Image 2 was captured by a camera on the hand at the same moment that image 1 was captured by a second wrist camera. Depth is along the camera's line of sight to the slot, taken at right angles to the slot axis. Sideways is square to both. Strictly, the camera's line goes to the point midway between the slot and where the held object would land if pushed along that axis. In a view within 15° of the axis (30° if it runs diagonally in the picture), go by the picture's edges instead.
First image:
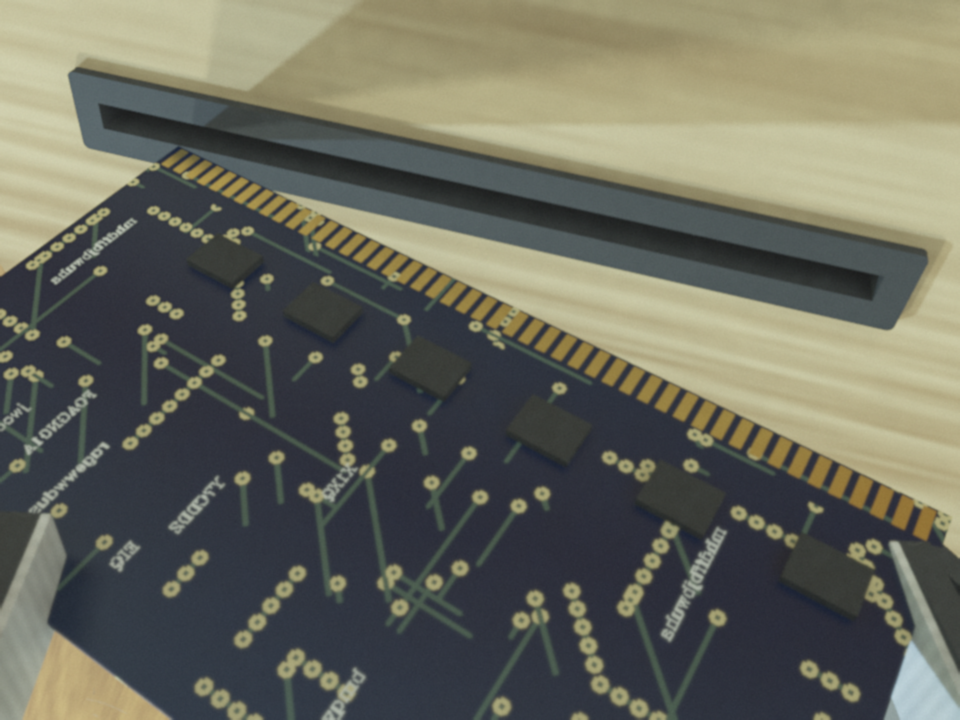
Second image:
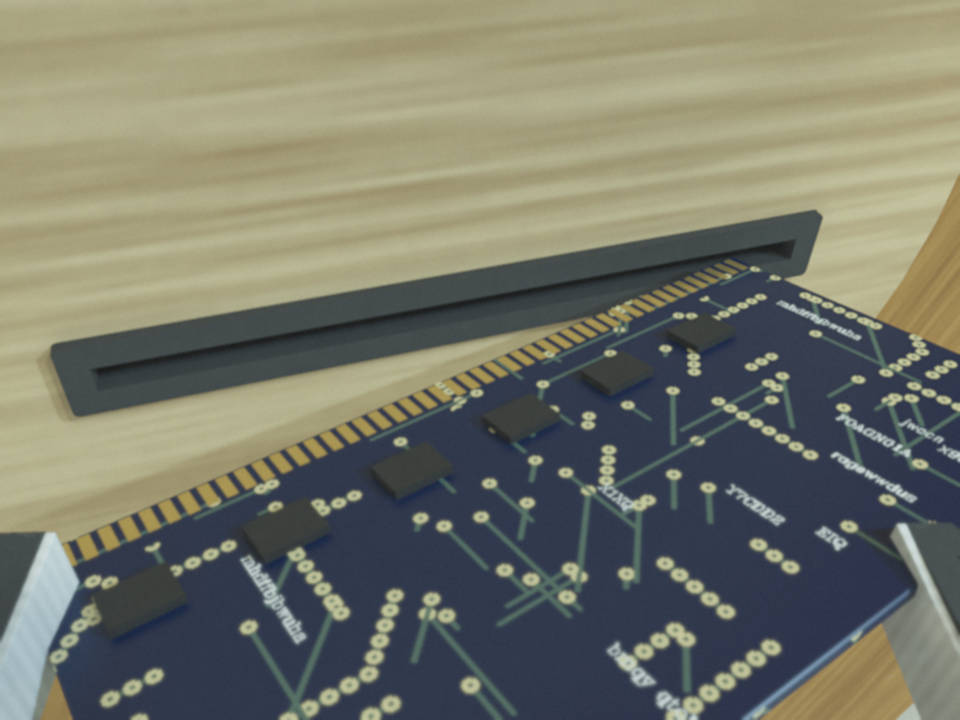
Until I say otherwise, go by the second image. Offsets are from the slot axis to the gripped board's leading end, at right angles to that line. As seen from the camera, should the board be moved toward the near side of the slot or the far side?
far
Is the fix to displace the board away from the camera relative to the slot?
Yes
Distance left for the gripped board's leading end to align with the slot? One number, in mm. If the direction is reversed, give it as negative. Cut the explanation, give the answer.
-7.6
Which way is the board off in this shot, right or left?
It's off to the left.
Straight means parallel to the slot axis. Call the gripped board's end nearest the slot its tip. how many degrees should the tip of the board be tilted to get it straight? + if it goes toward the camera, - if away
+3.6°
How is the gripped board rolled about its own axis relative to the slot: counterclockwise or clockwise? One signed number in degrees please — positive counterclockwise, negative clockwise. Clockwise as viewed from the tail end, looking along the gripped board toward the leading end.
0.0
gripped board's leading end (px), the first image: [504, 305]
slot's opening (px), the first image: [466, 197]
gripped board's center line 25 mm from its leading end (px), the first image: [368, 467]
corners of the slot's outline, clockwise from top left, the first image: [102, 103], [878, 275], [866, 300], [107, 129]
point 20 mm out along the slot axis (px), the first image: [416, 291]
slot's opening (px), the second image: [479, 308]
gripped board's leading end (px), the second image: [449, 382]
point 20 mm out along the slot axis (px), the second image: [531, 405]
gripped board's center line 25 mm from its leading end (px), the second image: [587, 490]
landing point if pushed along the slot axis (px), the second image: [414, 305]
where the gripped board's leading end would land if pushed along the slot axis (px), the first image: [534, 230]
